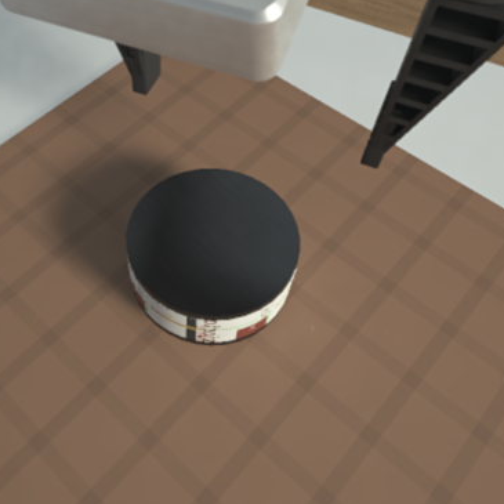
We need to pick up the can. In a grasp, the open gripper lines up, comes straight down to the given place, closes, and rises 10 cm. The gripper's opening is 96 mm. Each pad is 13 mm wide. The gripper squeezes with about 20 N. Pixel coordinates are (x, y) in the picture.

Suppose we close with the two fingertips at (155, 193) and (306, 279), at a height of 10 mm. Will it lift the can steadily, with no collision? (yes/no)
yes
